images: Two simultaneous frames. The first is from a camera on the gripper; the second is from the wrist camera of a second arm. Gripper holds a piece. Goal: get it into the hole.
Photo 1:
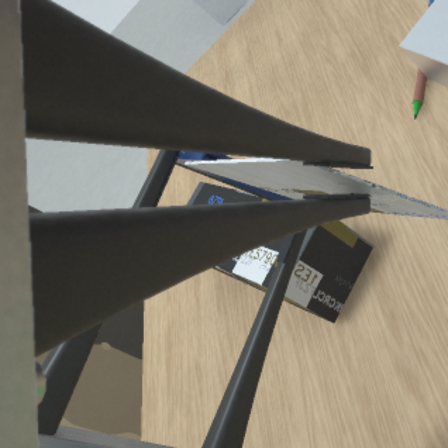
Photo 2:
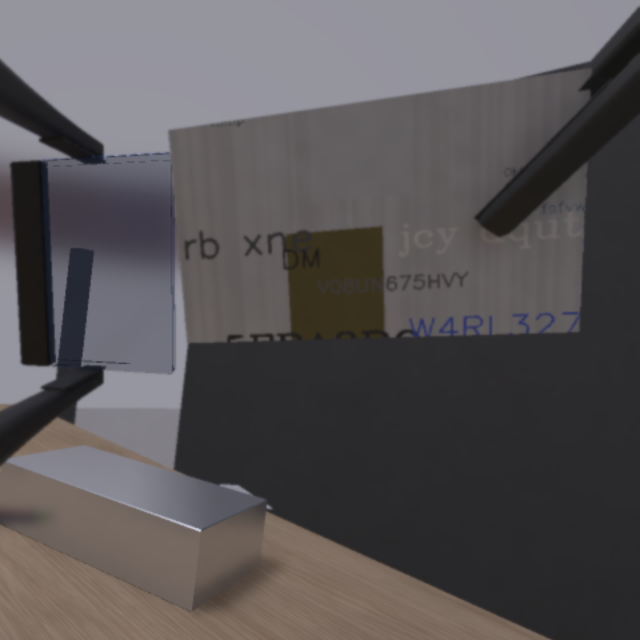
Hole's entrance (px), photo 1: (273, 181)
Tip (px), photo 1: (256, 185)
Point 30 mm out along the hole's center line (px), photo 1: (316, 185)
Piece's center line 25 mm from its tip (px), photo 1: (286, 187)
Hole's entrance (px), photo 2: (173, 266)
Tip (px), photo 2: (177, 240)
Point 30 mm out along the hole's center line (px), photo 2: (292, 266)
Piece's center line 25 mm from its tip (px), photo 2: (280, 231)
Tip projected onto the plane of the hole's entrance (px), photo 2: (169, 240)
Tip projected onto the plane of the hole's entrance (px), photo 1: (253, 185)

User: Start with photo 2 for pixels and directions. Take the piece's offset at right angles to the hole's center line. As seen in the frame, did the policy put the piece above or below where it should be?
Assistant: Above

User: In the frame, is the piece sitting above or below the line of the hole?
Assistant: Above

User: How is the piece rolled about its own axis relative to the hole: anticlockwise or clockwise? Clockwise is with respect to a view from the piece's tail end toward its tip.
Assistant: Anticlockwise

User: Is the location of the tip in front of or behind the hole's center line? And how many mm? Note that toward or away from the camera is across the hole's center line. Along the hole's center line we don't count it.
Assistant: 4.5 mm in front

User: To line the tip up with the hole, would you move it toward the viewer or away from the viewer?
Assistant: Away

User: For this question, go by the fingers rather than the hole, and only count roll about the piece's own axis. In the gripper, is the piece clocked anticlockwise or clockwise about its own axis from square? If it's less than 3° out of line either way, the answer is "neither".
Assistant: Clockwise

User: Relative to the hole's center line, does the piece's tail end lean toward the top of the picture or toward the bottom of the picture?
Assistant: Up

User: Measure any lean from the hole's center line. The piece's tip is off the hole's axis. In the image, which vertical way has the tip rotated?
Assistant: Down

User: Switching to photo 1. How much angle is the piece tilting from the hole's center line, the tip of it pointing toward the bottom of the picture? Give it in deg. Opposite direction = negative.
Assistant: 1

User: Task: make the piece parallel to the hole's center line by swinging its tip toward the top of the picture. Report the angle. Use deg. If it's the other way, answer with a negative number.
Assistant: 1
